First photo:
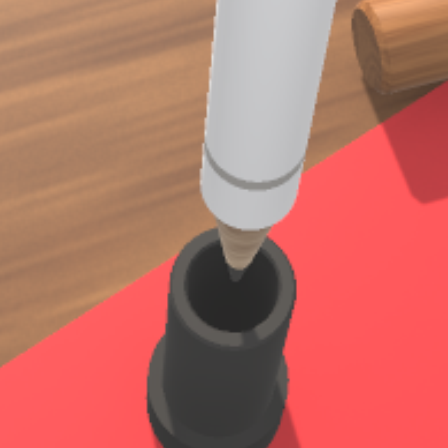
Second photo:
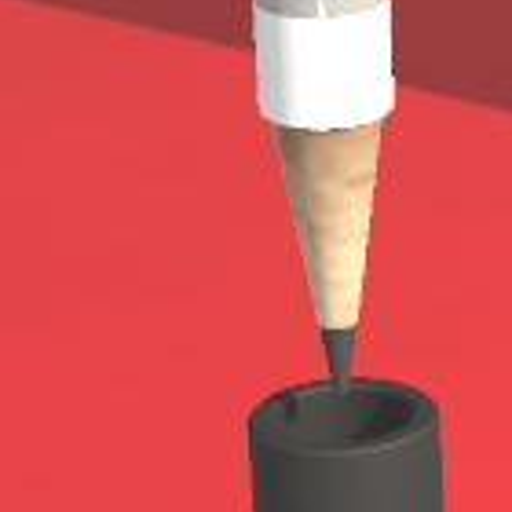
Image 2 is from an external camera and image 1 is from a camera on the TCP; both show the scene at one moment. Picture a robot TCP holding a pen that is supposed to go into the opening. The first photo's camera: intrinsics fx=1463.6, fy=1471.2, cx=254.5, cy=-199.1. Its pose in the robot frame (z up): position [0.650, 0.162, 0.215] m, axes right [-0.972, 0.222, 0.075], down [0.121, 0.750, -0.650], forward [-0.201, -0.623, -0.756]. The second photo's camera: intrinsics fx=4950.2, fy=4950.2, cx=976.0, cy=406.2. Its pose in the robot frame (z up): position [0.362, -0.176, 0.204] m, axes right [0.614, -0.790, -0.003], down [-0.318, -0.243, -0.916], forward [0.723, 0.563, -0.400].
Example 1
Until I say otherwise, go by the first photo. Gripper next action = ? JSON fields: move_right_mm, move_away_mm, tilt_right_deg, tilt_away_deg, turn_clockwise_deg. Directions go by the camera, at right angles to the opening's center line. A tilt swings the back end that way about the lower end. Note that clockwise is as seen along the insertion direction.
{"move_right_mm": -0.1, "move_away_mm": -0.1, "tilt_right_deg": 0, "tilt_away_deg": 0, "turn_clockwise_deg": 0}
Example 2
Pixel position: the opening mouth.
[233, 285]
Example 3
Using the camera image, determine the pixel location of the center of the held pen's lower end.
[235, 277]
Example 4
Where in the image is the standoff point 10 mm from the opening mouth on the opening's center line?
[238, 250]
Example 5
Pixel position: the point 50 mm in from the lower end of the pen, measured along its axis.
[266, 63]
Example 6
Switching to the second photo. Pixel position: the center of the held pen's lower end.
[341, 392]
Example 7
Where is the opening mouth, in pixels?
[343, 412]
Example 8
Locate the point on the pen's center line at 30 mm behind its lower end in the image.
[323, 46]
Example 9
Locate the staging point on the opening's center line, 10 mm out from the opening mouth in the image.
[336, 300]
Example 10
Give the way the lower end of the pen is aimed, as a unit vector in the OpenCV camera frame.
[0.00, 0.92, 0.40]
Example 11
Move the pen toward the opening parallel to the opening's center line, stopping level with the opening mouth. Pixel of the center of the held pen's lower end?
[342, 413]
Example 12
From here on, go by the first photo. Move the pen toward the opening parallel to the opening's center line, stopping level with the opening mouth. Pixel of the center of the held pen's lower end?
[234, 284]
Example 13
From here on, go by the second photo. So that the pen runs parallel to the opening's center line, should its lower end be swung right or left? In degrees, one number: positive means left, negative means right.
0
